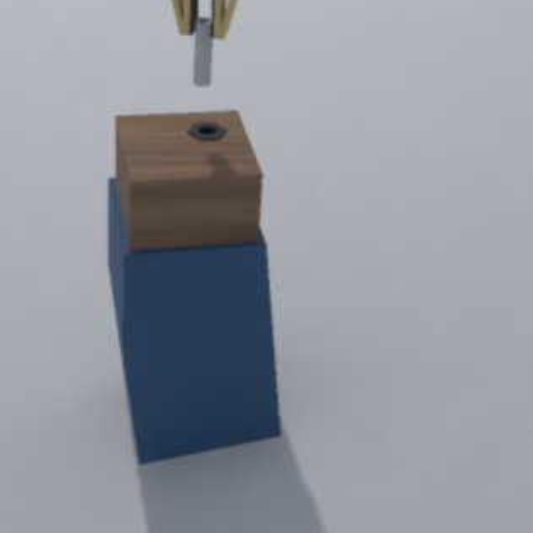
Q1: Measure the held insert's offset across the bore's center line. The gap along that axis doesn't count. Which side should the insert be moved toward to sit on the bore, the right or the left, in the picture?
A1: right
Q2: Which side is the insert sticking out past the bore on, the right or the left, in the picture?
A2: left
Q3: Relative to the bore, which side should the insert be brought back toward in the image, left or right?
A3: Right
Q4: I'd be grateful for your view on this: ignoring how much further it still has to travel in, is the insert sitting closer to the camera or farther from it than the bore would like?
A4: closer
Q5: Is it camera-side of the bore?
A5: Yes.
